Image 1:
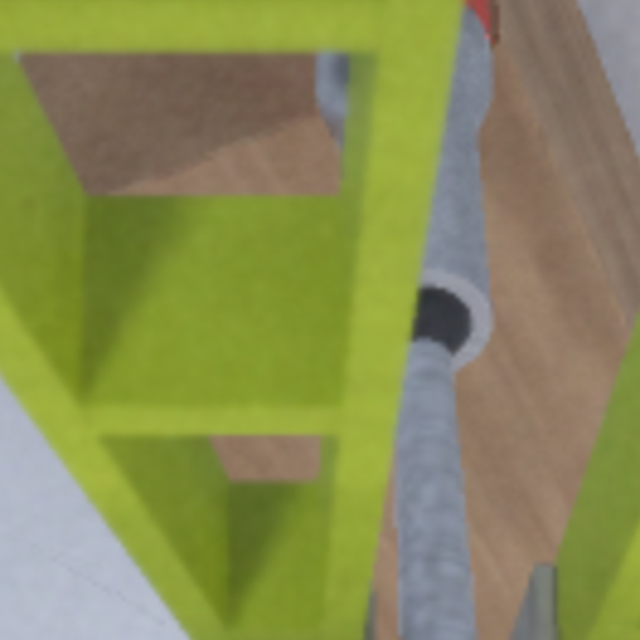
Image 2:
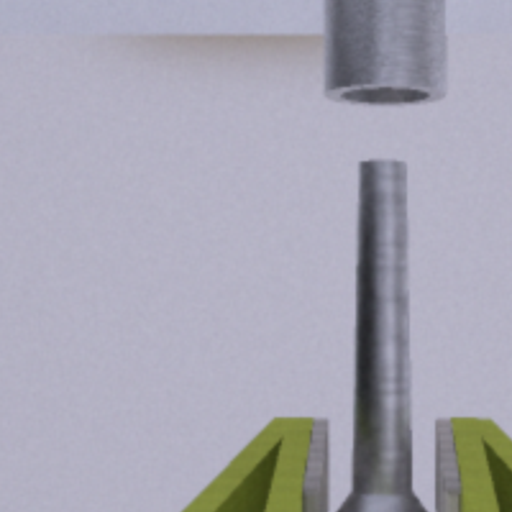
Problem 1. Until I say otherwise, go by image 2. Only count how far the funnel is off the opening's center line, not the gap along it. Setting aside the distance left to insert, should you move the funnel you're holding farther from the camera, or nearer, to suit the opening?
Farther
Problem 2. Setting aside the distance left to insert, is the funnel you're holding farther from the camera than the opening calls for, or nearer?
Nearer
